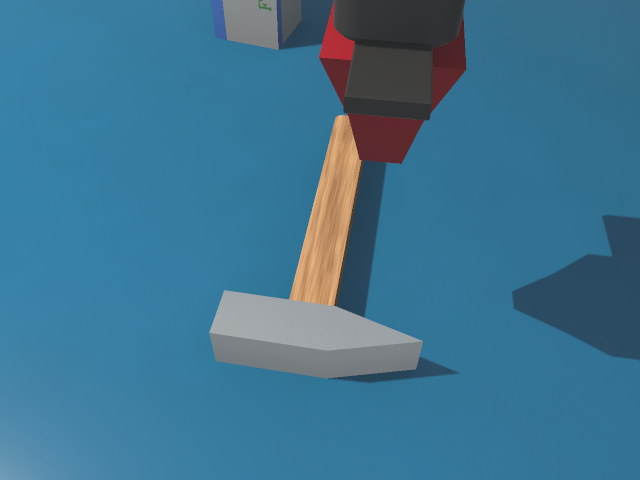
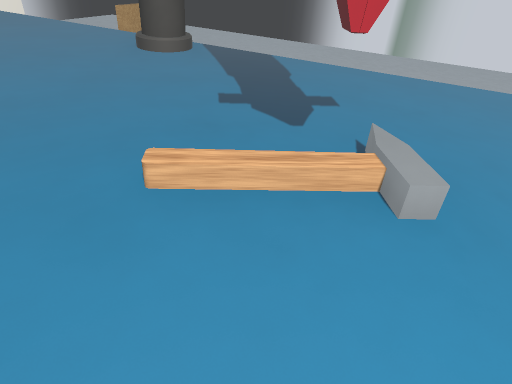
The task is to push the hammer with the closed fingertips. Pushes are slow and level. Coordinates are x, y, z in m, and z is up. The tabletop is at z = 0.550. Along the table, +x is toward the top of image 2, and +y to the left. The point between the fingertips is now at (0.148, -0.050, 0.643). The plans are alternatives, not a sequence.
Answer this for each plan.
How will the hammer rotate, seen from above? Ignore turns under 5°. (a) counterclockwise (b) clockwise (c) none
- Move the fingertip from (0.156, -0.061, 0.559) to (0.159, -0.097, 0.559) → b
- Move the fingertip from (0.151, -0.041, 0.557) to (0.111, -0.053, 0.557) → a
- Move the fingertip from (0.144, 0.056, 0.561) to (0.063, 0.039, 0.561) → a
